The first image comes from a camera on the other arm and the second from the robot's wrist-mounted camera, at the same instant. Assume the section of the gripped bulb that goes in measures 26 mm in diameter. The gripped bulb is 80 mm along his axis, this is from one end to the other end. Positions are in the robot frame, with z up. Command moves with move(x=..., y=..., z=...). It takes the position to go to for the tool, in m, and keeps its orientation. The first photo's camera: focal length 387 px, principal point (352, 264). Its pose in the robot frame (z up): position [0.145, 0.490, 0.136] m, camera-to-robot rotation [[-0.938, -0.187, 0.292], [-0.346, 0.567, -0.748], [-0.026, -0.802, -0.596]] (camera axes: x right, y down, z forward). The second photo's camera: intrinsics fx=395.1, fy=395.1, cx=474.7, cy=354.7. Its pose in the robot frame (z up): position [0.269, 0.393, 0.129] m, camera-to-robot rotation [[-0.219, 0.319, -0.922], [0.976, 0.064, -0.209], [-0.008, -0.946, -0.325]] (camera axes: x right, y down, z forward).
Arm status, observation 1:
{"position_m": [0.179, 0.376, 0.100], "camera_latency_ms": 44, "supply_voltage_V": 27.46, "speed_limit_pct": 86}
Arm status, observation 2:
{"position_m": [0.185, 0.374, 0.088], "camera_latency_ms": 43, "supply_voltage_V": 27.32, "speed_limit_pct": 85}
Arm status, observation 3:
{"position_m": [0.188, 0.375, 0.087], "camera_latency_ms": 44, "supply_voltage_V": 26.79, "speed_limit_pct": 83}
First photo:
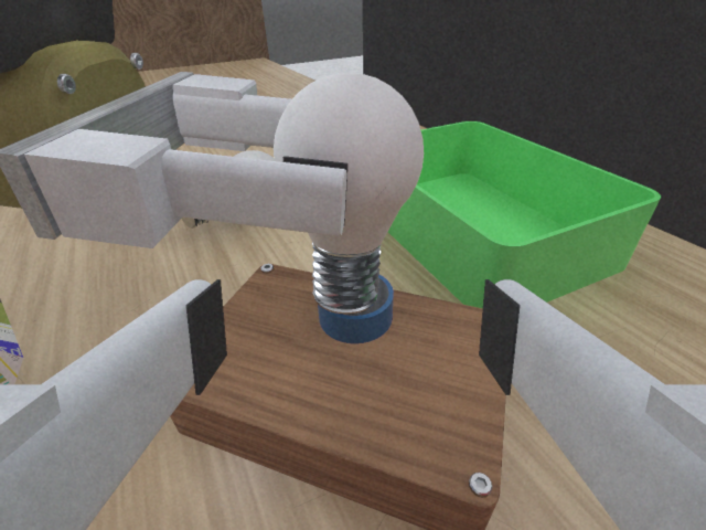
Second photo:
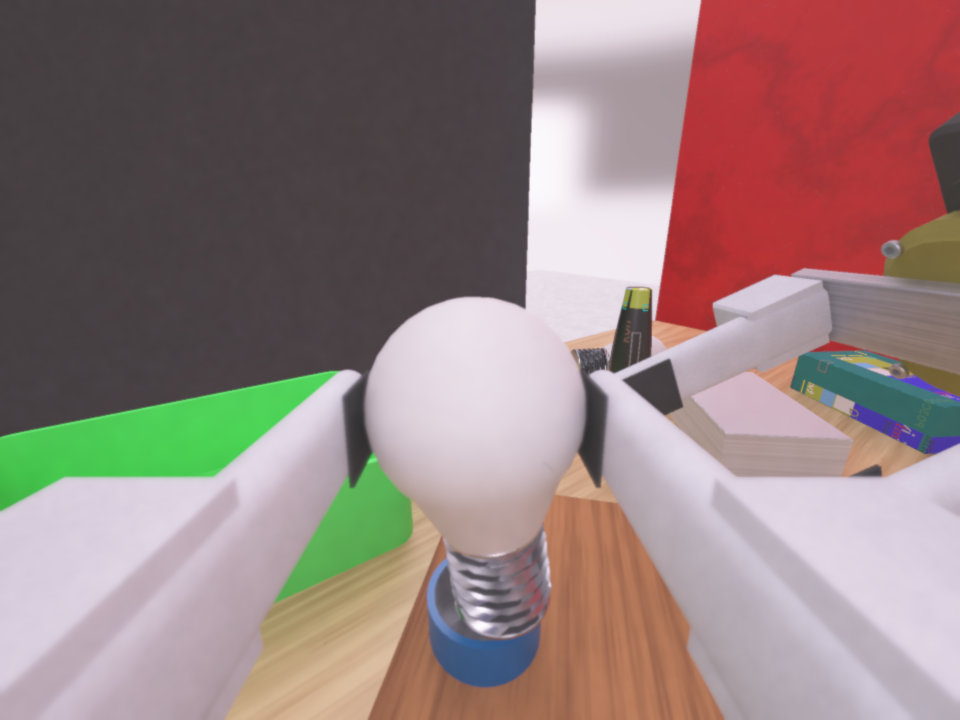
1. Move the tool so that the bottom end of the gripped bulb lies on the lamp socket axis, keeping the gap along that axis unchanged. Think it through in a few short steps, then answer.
Now at [0.188, 0.375, 0.087]
Move by [-0.002, -0.005, 0.000]
x: 0.188 - 0.002 = 0.186
y: 0.375 - 0.005 = 0.370
z: 0.087 + 0.000 = 0.087
Answer: move(x=0.186, y=0.370, z=0.087)
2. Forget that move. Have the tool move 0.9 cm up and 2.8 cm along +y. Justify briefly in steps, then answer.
Now at [0.188, 0.375, 0.087]
Move by [0.000, 0.028, 0.009]
x: 0.188 + 0.000 = 0.188
y: 0.375 + 0.028 = 0.403
z: 0.087 + 0.009 = 0.096
Answer: move(x=0.188, y=0.403, z=0.096)
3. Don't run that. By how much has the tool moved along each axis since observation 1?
[0.009, -0.001, -0.013]
